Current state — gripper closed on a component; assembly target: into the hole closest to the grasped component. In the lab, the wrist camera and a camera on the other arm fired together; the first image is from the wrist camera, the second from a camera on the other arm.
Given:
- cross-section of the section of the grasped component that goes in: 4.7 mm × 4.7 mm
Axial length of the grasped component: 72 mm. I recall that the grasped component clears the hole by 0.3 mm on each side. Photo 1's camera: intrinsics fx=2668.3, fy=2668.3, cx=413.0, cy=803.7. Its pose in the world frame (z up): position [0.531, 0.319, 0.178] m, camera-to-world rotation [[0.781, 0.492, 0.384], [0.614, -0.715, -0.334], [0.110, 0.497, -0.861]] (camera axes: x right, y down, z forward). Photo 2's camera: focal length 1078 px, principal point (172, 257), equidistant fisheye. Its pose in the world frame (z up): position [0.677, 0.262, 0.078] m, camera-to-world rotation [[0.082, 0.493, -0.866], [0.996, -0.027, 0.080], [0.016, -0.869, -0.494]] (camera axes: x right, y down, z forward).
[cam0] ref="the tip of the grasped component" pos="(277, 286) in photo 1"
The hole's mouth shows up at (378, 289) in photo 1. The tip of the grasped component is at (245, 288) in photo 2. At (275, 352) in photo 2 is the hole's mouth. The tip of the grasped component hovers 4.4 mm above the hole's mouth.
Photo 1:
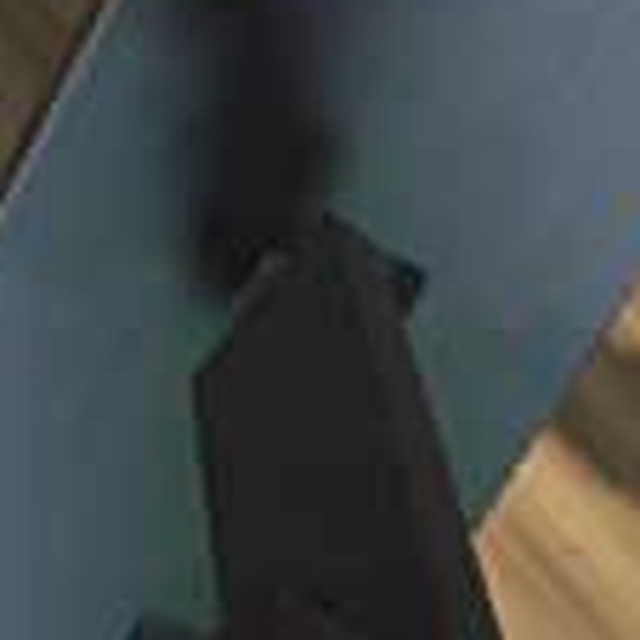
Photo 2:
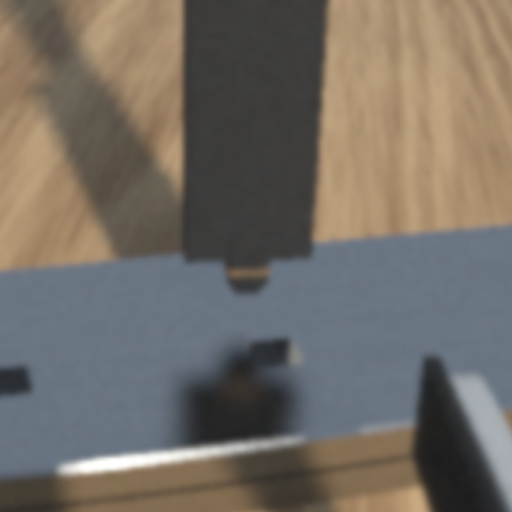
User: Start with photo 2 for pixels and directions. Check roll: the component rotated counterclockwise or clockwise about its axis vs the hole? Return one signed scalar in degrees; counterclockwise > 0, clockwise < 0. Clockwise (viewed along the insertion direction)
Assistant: -9
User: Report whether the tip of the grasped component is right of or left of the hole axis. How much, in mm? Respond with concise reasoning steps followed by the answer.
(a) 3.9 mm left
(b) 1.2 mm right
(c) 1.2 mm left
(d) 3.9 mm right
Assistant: Tip at (245, 288), hole at (275, 352)
Gap along the axis ≈ 4.4 mm
Pushed straight in, it lands at (243, 320)
Its miss has a component of 34.1 px left
Scale that way ≈ 8.75 px/mm
Offset = 34.1 / 8.75 = 3.9 mm
So: a
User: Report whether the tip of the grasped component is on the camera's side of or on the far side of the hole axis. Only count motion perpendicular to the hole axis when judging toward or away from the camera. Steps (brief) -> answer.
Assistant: Photo 2: tip at (245, 288), hole at (275, 352)
Photo 1: tip at (277, 286), hole at (378, 289)
Let g be the gap along the axis, d the offset away from photo 2's camera, and s the offset to the right in photo 2
s ≈ -3.9 mm
In photo 2 it looks 7.0 mm out along the axis: 0.83 g + 0.56 d + 0.01 s = 7.0
In photo 1 it looks -2.0 mm out along the axis: 0.34 g - 0.85 d - 0.4 s = -2.0
Solving: g = 4.5 mm, d = 6.0 mm
So: Far side
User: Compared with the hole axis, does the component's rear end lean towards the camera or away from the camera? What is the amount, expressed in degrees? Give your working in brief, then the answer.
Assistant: If it were straight, the component would be seen about 59° from end-on
It's seen about 57° from end-on
Its rear end leans 59 - 57 = 2° towards the camera, so its tip points away from the camera
So: 2 degrees towards
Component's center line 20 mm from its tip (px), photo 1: (305, 413)
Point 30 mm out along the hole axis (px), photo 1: (430, 465)
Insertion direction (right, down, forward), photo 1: [-0.11, -0.50, 0.86]
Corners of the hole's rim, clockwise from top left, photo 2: (246, 341), (291, 336), (305, 363), (259, 368)
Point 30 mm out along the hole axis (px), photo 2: (294, 98)
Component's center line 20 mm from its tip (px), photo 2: (251, 127)
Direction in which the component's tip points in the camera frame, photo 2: [0.00, 0.85, 0.52]
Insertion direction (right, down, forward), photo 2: [-0.02, 0.87, 0.49]
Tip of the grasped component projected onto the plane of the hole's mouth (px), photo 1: (273, 264)
